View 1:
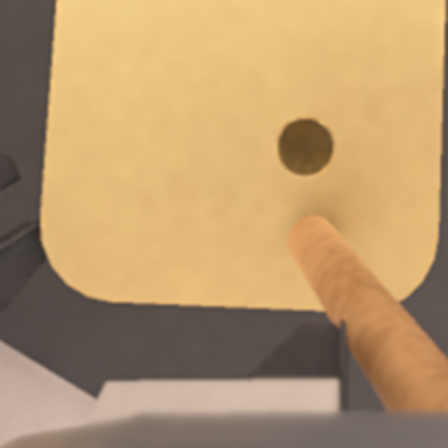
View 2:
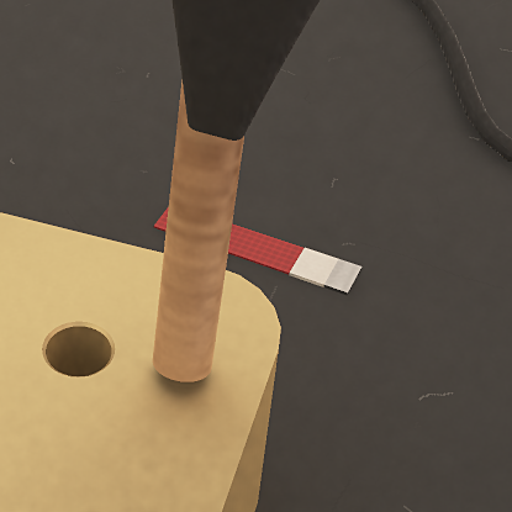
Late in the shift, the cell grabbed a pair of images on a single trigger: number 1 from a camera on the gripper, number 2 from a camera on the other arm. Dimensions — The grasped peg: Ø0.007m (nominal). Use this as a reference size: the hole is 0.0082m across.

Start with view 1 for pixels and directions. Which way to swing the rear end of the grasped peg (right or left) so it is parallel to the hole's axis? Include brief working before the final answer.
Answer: Tip at (311, 240)
50 mm back along its center line: (417, 384)
If it were straight, that would be at (289, 386)
The difference has a component of 128.8 px right
At about 11.04 px/mm, that's 128.8 / 11.04 = 11.7 mm
Its rear end leans asin(11.7 / 50) = 14° that way, so its tip points left
=> Left
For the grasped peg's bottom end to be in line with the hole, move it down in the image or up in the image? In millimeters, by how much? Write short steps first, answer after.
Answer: Tip at (311, 240), hole at (305, 147)
Gap along the axis ≈ 1.0 mm
Pushed straight in, it lands at (311, 238)
Its miss has a component of 91.1 px down in the image
Scale that way ≈ 7.17 px/mm
Offset = 91.1 / 7.17 = 12.7 mm
=> 12.7 mm up
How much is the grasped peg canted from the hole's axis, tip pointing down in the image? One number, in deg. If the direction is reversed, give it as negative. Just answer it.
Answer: 0
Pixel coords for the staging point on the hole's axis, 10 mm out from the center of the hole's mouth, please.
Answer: (301, 160)
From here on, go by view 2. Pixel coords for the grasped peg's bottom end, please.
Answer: (182, 363)
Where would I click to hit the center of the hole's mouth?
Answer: (78, 348)
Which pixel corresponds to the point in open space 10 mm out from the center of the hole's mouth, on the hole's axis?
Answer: (75, 292)
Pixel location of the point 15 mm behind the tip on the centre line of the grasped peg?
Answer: (195, 256)
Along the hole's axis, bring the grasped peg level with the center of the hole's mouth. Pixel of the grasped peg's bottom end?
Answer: (181, 368)
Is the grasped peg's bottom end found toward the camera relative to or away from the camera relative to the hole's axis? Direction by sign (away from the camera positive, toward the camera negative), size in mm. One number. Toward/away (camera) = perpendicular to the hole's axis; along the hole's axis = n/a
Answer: -2.9
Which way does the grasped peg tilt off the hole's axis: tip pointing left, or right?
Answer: Left
